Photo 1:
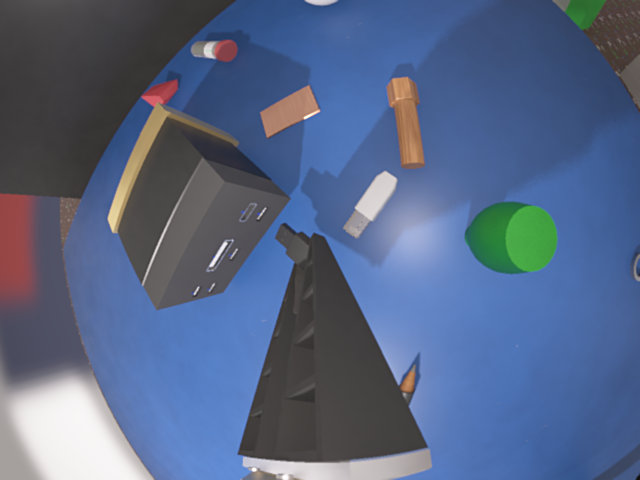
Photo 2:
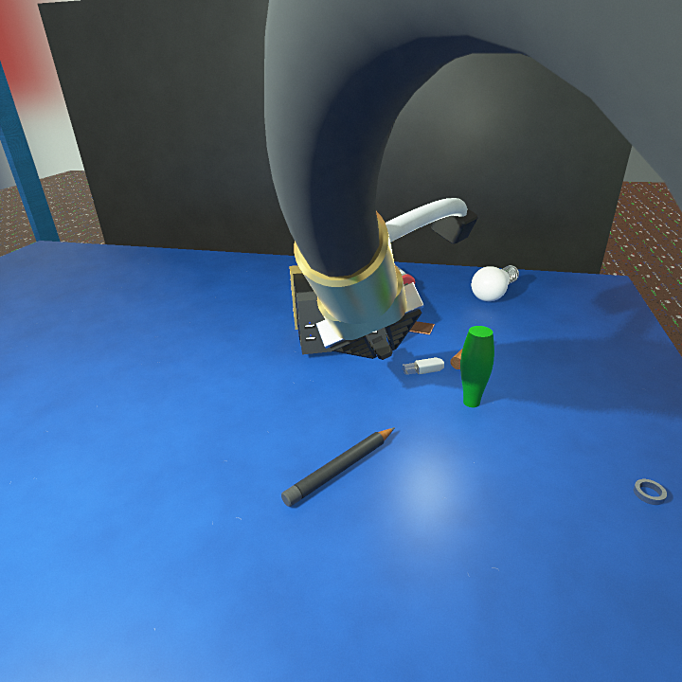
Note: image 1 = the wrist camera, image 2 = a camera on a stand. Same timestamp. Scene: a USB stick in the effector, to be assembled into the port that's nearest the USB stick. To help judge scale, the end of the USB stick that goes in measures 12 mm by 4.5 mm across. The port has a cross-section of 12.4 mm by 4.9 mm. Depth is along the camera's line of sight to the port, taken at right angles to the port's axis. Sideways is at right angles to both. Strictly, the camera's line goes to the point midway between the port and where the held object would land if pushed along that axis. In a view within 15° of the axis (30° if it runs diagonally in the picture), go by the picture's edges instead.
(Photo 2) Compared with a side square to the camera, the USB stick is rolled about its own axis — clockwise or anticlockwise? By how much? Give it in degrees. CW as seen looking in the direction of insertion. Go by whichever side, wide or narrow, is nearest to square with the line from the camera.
clockwise, 5°
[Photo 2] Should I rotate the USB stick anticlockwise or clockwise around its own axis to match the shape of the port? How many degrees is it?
clockwise, 20°
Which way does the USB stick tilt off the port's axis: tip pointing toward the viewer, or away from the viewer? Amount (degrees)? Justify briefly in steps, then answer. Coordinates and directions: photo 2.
Tip at (377, 339)
30 mm back along its center line: (384, 352)
If it were straight, that would be at (382, 352)
The difference has a component of 0.8 px away from the viewer
At about 0.76 px/mm, that's 0.8 / 0.76 = 1.1 mm
Its back end leans asin(1.1 / 30) = 2° that way, so its tip points toward the viewer
=> toward, 2°
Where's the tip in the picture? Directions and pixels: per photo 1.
(279, 230)
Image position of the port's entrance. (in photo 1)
(263, 214)
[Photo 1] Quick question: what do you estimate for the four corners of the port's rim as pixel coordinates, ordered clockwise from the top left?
(266, 206), (270, 207), (260, 221), (255, 221)
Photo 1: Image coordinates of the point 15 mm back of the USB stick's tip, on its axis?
(296, 245)
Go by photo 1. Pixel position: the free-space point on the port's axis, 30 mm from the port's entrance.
(293, 245)
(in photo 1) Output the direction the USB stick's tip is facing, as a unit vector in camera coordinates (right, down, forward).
[-0.73, -0.62, 0.28]
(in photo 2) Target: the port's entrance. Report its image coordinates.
(373, 333)
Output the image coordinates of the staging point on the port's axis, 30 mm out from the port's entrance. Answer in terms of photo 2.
(378, 345)
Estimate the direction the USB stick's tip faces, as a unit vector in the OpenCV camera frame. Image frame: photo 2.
[-0.21, -0.50, 0.84]
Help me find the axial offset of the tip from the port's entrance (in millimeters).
17.3 mm
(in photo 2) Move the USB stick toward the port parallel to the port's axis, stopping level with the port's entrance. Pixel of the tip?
(373, 331)
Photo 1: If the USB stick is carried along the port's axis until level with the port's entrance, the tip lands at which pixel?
(262, 212)
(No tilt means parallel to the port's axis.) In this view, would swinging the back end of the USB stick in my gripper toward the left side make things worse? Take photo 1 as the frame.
No
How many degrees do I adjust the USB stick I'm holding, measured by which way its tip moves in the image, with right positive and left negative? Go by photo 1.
4°
